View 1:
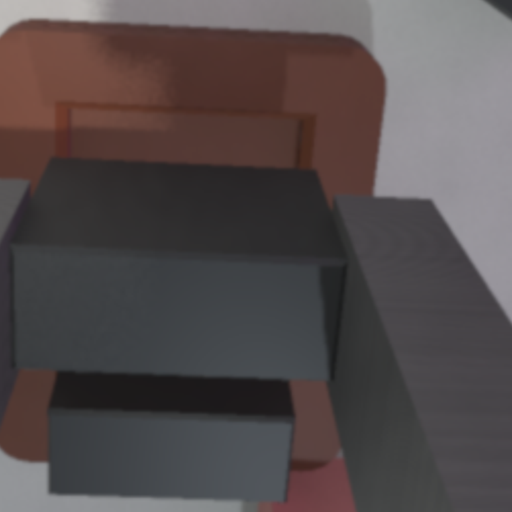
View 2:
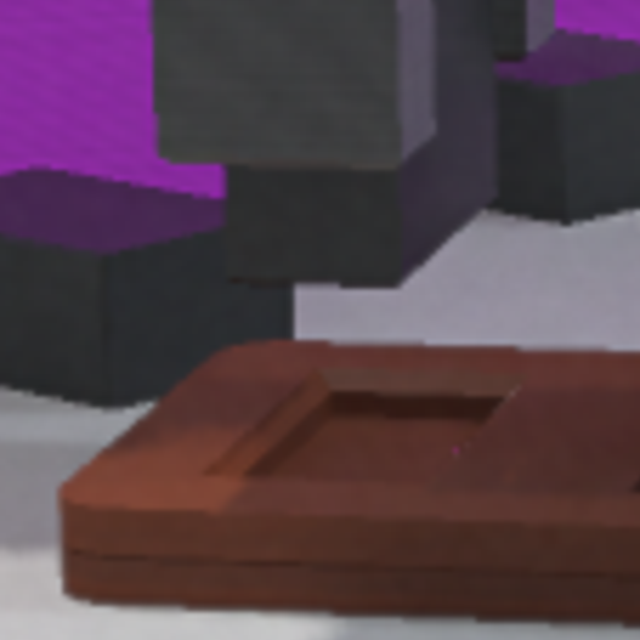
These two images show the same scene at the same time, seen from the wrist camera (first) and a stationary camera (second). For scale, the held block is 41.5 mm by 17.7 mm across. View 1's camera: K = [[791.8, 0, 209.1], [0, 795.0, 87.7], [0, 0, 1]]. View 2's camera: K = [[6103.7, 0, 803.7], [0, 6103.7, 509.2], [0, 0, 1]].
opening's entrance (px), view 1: (183, 167)
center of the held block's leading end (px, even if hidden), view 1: (181, 212)
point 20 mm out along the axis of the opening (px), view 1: (181, 216)
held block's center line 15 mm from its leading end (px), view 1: (179, 260)
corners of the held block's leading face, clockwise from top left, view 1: (56, 159), (310, 171), (301, 263), (56, 253)
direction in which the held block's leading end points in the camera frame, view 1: [-0.01, -0.29, 0.96]
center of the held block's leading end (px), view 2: (365, 242)
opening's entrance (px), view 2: (370, 423)
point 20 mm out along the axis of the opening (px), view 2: (365, 230)
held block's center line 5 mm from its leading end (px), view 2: (364, 194)
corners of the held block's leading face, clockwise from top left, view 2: (235, 284), (336, 199), (489, 203), (397, 289)
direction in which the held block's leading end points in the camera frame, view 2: [0.01, 0.97, 0.26]
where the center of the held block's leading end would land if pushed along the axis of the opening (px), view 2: (370, 423)
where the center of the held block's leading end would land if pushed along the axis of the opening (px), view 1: (183, 167)
